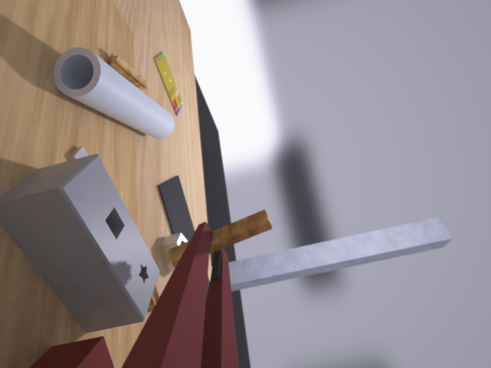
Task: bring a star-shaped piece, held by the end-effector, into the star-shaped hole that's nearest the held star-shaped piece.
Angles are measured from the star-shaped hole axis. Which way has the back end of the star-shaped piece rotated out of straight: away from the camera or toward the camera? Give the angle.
Toward the camera, 8°
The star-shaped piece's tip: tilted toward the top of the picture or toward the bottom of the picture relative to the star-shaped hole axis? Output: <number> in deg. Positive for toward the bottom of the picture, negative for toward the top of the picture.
9
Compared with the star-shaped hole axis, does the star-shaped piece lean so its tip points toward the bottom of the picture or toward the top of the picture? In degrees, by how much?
down, 9 degrees
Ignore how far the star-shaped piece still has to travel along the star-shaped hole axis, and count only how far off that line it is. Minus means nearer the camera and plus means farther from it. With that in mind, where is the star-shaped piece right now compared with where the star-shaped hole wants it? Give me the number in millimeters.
+6.2 mm
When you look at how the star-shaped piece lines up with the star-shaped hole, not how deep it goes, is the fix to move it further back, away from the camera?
No
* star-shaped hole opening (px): (143, 273)
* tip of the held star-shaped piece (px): (172, 258)
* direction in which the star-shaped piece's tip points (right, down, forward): [-0.90, 0.40, 0.19]
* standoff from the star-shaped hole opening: 16.0 mm
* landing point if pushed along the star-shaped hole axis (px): (147, 264)
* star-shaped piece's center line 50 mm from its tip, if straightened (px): (251, 240)
